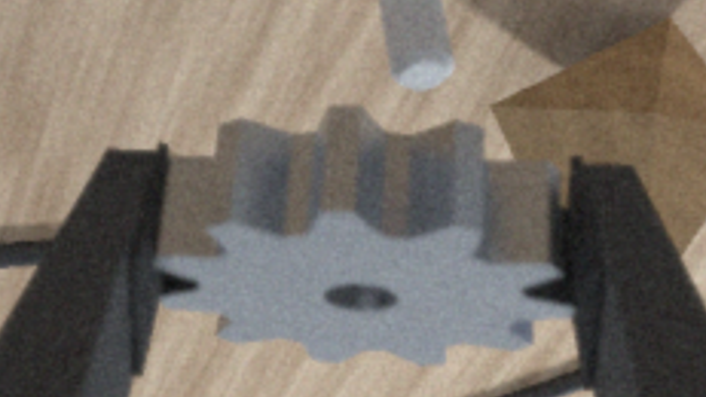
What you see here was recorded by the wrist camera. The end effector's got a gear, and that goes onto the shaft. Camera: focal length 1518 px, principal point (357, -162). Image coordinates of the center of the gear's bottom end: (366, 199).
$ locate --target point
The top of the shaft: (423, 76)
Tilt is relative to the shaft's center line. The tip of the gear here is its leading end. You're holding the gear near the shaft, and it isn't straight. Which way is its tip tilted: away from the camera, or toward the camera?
toward
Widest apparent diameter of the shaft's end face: 46 px
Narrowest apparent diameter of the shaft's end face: 27 px
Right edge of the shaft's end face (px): (446, 72)
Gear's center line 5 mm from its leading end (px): (363, 249)
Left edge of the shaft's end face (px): (400, 79)
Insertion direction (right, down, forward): [-0.12, -0.70, 0.70]
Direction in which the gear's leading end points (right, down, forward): [0.06, -0.80, 0.60]
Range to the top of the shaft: 15.7 cm
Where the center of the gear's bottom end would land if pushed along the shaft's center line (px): (350, 83)
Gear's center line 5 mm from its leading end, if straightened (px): (373, 245)
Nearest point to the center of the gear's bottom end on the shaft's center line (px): (444, 190)
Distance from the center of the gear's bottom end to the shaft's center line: 7 mm
